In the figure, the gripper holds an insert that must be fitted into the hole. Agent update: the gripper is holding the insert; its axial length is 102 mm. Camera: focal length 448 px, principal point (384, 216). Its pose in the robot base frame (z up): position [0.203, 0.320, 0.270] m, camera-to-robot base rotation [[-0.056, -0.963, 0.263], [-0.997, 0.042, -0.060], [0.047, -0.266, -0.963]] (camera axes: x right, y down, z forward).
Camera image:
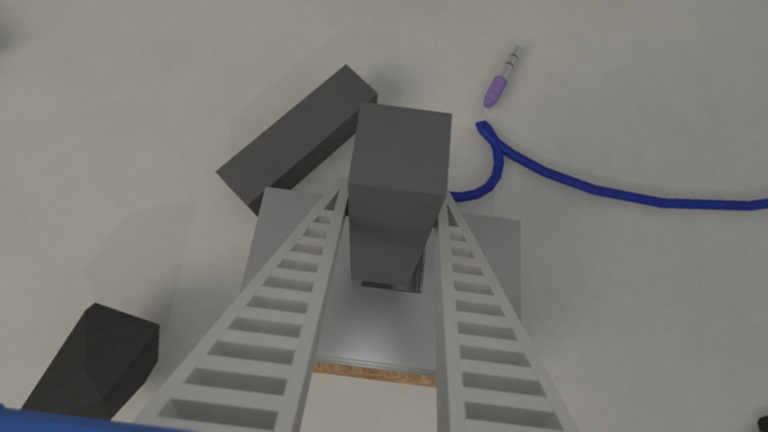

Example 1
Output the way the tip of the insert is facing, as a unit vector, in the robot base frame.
[-0.13, 0.02, -0.99]
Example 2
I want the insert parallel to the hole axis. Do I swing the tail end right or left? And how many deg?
0 degrees
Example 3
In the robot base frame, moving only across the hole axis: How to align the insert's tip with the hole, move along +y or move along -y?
-y
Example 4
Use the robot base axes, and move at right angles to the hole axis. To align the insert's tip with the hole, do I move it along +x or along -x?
-x
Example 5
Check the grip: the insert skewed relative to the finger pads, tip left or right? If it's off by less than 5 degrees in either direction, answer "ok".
ok
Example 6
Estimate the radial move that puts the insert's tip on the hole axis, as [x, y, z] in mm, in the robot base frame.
[-1.3, -5.8, 0.0]
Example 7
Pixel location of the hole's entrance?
(393, 259)
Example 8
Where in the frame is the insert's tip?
(382, 255)
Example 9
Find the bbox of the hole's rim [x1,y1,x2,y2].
[360, 228, 424, 291]
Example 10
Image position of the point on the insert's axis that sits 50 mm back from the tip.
(389, 216)
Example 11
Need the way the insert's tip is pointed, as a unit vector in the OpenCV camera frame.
[-0.06, 0.39, 0.92]
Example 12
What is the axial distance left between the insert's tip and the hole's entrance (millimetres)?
3.0 mm
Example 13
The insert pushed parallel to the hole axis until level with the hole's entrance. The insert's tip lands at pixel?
(382, 257)
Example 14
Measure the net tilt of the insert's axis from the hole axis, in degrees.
0 degrees
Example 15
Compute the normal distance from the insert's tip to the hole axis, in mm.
5.9 mm
